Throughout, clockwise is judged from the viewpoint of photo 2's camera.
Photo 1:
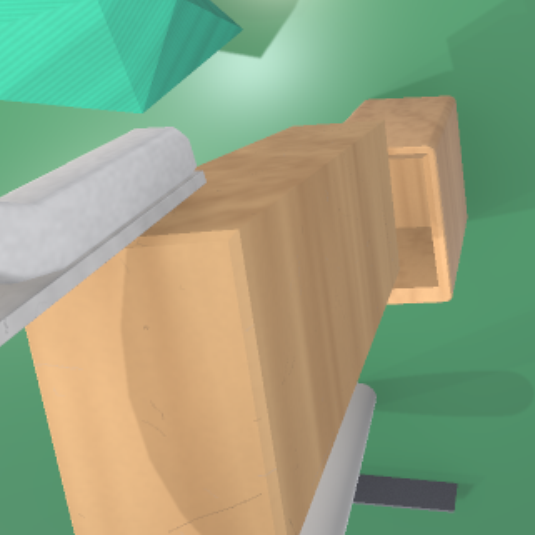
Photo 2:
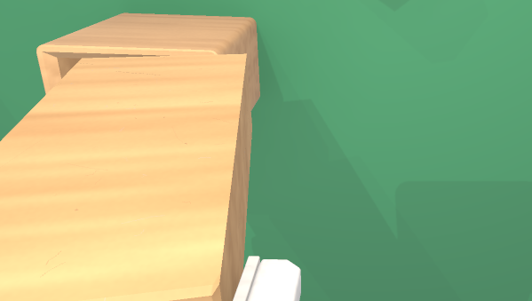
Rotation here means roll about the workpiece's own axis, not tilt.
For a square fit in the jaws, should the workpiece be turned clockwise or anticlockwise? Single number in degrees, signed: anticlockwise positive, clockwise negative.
0
